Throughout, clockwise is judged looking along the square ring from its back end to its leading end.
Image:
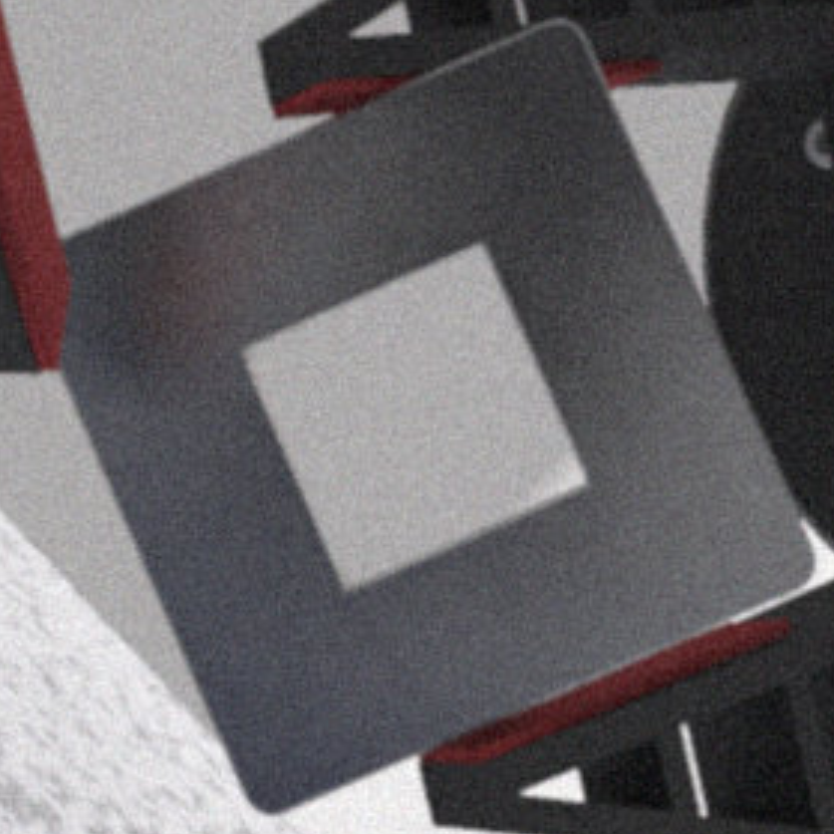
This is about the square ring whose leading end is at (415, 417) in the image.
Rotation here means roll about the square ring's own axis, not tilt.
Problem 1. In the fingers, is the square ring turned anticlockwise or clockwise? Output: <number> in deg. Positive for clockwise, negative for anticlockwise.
+11

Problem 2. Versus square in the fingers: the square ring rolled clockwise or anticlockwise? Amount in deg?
Clockwise, 11°
